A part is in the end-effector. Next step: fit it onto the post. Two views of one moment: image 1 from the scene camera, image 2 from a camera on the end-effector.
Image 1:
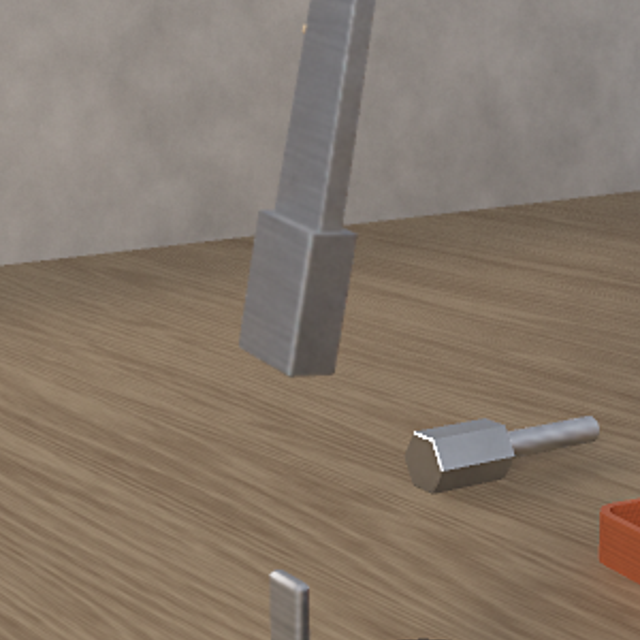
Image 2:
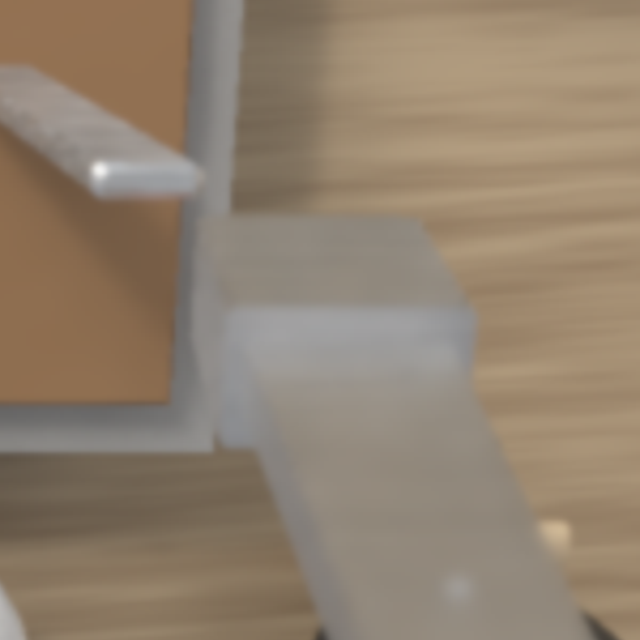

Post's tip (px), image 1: (289, 576)
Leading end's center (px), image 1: (285, 361)
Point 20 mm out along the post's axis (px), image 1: (288, 422)
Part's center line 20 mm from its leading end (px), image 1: (310, 204)
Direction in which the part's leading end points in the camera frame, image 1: [-0.16, 0.96, 0.24]
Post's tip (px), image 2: (149, 182)
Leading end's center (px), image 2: (304, 279)
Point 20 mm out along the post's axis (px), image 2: (220, 229)
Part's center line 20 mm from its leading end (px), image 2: (352, 392)
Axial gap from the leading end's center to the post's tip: 26.9 mm
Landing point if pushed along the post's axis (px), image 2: (197, 209)
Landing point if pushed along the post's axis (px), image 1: (287, 566)
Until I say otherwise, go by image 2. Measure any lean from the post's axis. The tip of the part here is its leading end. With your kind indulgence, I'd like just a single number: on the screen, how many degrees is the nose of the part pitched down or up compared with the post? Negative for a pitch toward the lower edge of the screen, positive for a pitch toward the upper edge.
+6°
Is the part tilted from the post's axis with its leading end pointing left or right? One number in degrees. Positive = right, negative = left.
+7
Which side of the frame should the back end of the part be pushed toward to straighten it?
Right
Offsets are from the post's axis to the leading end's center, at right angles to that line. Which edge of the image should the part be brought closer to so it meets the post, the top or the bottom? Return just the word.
top
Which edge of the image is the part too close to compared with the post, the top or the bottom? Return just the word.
bottom
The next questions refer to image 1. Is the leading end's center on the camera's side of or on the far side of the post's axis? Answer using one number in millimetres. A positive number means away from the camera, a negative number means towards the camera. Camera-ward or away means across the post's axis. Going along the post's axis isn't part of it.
+3.5
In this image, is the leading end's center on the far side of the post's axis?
Yes
